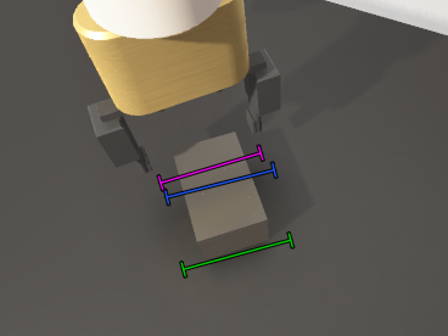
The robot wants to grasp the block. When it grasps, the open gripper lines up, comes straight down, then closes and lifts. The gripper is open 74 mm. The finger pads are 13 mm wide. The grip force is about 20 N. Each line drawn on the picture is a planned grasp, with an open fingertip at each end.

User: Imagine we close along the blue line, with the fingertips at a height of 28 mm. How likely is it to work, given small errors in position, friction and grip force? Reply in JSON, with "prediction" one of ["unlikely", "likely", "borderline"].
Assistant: {"prediction": "likely"}
